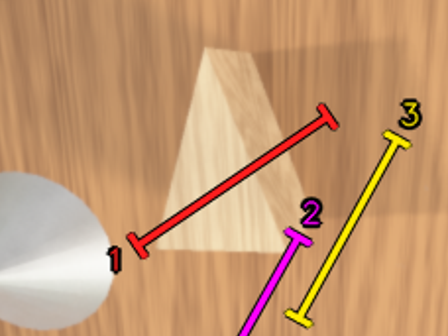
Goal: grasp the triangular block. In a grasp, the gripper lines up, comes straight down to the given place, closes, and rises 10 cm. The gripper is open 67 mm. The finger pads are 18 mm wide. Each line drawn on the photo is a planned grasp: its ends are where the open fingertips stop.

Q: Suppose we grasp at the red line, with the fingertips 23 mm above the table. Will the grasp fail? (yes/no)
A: no
